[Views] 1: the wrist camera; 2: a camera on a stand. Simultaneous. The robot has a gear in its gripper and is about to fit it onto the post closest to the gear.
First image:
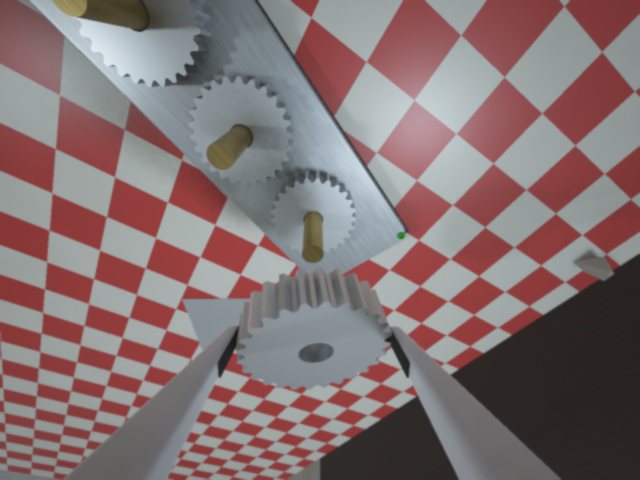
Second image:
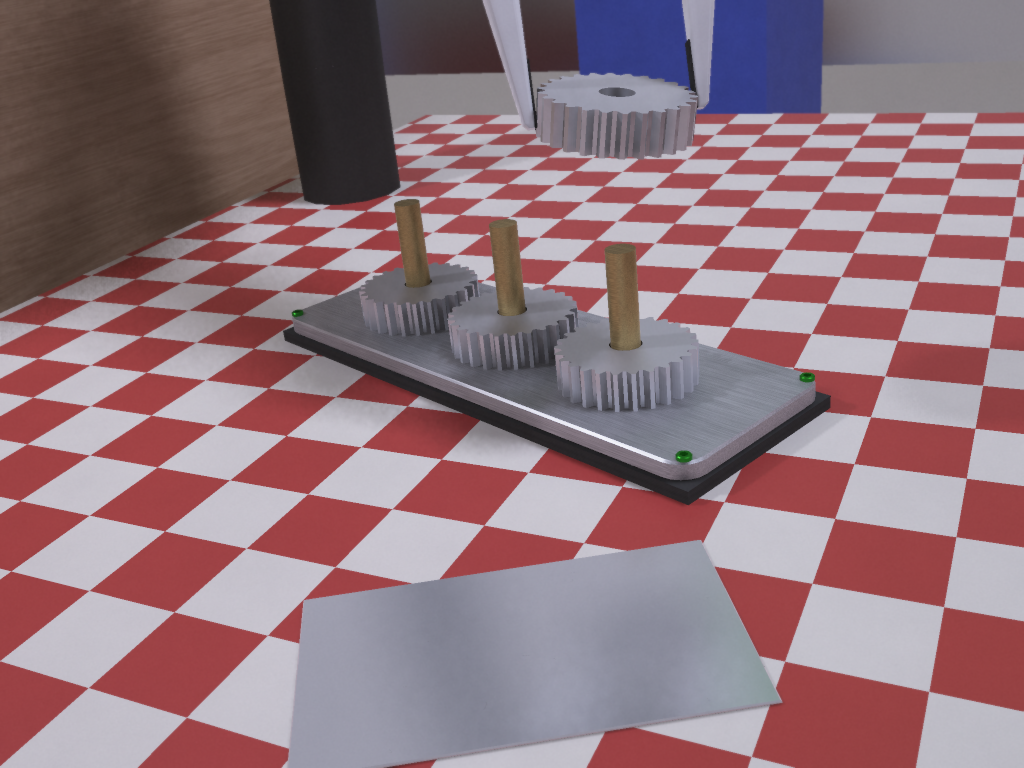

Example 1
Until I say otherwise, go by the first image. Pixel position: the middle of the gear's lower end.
[311, 318]
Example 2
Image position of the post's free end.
[312, 254]
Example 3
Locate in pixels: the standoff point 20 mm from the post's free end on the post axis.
[312, 277]
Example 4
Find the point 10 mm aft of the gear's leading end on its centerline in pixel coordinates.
[314, 338]
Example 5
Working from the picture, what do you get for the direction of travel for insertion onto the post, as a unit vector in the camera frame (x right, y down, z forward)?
[-0.01, -0.56, 0.83]
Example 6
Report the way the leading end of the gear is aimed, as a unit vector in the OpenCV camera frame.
[-0.12, -0.62, 0.78]
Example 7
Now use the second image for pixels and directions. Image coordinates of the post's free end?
[620, 248]
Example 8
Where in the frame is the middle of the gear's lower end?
[614, 135]
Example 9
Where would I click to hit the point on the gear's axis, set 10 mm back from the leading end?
[615, 108]
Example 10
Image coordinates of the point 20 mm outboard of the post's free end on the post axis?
[617, 199]
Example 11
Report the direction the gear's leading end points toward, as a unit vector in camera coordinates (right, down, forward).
[-0.03, 0.87, 0.49]
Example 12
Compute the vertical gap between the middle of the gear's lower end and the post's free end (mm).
45.0
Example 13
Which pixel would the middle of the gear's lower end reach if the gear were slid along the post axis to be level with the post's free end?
[620, 250]
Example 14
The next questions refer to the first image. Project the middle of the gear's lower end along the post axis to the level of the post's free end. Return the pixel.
[312, 256]
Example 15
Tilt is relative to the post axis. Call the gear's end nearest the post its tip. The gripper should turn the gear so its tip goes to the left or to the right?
So the tip goes to the right.
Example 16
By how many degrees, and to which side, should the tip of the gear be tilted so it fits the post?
7° to the right
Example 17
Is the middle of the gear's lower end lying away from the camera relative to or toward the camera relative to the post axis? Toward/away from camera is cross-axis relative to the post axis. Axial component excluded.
away
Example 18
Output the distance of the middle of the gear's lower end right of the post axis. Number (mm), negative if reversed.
0.0
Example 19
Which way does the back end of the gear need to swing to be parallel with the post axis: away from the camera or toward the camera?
toward
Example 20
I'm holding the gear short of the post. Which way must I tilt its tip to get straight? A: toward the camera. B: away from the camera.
B
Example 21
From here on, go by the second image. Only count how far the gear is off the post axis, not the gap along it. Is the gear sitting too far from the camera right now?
No
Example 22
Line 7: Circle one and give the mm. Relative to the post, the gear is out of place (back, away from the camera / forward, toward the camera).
Forward, toward the camera, 1.6 mm
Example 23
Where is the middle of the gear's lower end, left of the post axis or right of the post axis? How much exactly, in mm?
0.2 mm right
